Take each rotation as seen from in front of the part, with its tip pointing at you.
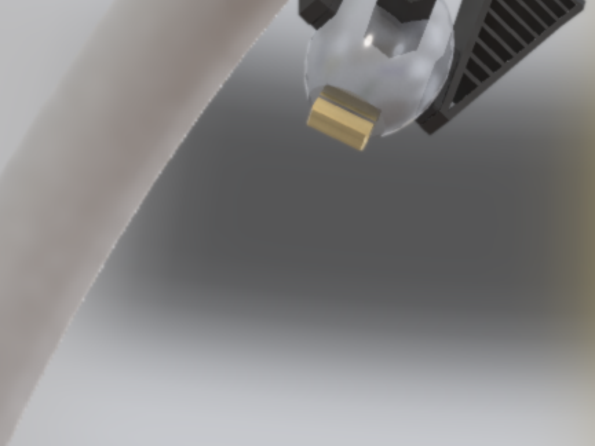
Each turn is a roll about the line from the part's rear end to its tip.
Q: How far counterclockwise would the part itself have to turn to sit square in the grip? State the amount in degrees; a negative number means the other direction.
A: -24.7

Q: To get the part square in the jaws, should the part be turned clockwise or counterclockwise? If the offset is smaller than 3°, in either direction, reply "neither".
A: clockwise

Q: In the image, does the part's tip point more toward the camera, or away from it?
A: toward
